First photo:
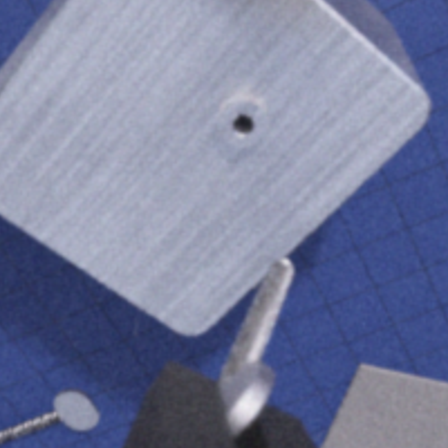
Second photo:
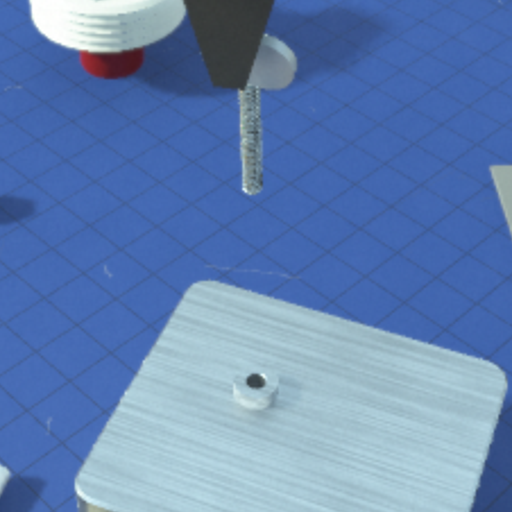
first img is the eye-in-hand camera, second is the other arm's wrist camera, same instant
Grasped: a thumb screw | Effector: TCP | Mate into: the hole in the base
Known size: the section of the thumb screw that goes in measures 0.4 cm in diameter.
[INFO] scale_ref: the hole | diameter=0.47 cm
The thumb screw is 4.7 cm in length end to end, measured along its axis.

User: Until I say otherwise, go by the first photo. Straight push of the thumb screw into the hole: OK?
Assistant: No. Tilt the thumb screw's tail end 13° to the right and 9° away from the viewer, pivoting on its tip. Shift the thumb screw 5 mm to the left. Then guide it straight in.
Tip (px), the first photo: x=281, y=269
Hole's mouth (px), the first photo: x=243, y=124
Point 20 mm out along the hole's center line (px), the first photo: x=245, y=168
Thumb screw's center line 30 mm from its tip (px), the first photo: x=238, y=371
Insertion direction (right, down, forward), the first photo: [0.00, -0.53, 0.85]
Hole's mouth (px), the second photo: x=256, y=380
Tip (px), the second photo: x=252, y=187
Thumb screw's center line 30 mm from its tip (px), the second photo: x=249, y=95
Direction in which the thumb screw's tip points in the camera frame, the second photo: [0.06, 0.48, 0.88]
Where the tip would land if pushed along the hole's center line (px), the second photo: x=245, y=366
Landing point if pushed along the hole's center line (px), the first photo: x=266, y=121
